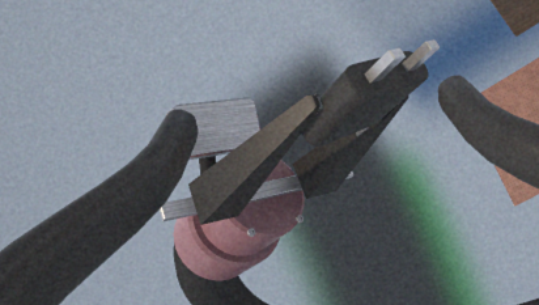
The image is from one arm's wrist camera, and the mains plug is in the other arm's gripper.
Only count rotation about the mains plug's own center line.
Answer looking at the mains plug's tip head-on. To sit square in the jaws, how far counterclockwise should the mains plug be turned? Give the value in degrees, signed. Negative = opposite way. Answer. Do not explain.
-9.4

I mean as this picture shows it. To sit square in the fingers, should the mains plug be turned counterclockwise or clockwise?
Clockwise
